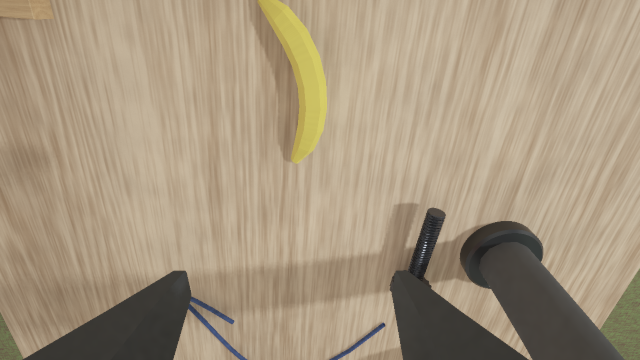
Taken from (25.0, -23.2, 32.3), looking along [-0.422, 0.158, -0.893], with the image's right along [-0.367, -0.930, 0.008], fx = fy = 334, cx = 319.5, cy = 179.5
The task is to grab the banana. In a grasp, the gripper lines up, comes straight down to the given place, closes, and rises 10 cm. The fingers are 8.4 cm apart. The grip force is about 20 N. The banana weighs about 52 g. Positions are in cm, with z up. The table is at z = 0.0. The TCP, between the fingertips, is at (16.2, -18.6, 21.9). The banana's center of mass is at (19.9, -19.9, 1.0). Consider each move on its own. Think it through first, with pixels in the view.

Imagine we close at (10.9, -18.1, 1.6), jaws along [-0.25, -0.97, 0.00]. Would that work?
Open fingertips: (281, 180) and (362, 171)
Their height above the table: 1.6 cm
Way in: clear.
Between the pads: nothing. They close 1.9 cm to the side of it.
Answer: No.

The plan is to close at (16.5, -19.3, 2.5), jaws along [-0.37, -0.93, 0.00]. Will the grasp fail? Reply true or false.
Open fingertips: (265, 124) and (356, 124)
Their height above the table: 2.5 cm
Way in: clear.
Between the pads: nothing. They close 0.2 cm short of it.
Answer: true

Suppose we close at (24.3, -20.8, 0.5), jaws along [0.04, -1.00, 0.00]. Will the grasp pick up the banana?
Open fingertips: (251, 52) and (338, 9)
Their height above the table: 0.5 cm
Way in: clear.
The fingers overlap it by 1.7 cm from their tips.
Width at the pads: 2.6 cm
Once gripped, the pads press on it head-on.
Weight: about 52 g
Center of mass: (303, 85), 4.3 cm horizontally from the middle of where it's gripped
The pads can hold that.
Answer: Yes
